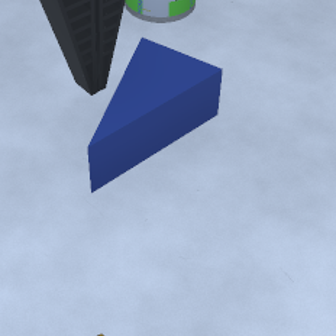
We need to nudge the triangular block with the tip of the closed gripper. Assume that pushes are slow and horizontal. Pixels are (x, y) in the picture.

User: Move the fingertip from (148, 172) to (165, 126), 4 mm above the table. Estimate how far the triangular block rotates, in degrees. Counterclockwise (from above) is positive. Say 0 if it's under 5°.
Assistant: 0
